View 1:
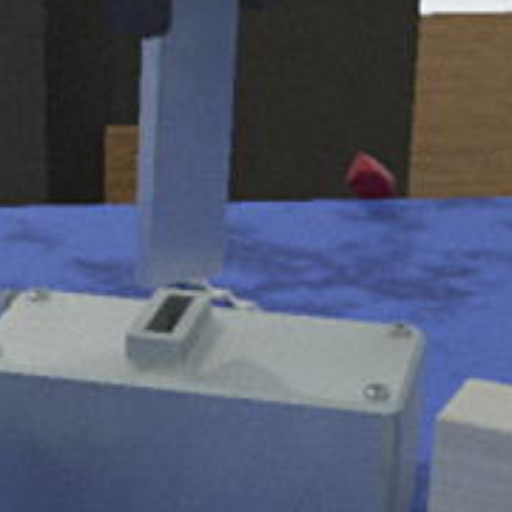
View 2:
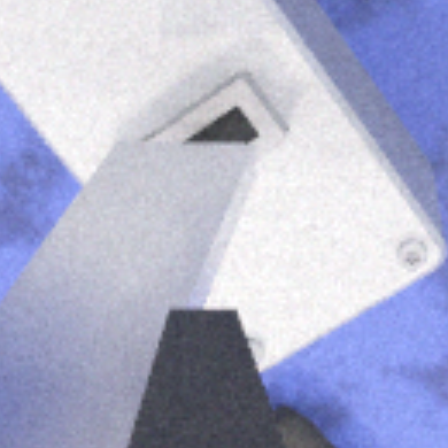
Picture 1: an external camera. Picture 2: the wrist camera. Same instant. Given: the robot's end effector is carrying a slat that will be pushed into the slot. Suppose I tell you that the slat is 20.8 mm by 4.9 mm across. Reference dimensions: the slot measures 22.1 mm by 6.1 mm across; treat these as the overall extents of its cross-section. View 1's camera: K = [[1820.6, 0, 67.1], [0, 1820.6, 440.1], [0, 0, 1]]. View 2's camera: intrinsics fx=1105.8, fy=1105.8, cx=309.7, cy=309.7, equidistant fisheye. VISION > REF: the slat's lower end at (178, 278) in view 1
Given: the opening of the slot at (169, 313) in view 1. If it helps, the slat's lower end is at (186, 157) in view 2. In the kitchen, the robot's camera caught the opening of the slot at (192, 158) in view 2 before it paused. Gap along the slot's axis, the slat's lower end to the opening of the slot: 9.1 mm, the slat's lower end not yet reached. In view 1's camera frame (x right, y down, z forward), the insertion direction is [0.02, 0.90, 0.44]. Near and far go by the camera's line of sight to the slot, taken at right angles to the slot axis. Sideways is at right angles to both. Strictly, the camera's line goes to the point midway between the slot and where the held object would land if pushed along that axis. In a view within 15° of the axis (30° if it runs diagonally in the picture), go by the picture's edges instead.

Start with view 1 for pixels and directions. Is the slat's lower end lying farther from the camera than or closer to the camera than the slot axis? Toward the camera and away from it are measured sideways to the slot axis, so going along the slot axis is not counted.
closer

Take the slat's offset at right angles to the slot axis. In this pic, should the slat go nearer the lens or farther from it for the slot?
Farther

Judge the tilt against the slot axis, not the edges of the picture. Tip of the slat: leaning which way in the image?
Left

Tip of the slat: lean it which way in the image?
Right

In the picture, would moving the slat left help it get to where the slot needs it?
Yes

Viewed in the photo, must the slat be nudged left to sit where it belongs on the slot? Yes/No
Yes

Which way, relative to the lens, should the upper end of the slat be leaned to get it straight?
Toward the lens

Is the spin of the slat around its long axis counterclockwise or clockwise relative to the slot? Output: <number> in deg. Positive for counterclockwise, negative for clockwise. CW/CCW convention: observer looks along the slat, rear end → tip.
-35
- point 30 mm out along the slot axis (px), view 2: (161, 236)
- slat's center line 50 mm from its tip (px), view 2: (89, 330)
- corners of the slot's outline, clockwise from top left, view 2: (125, 181), (237, 104), (260, 135), (149, 210)
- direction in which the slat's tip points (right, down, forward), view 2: [0.11, -0.49, 0.86]
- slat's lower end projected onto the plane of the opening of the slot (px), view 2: (195, 137)
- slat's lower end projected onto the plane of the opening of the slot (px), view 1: (178, 318)
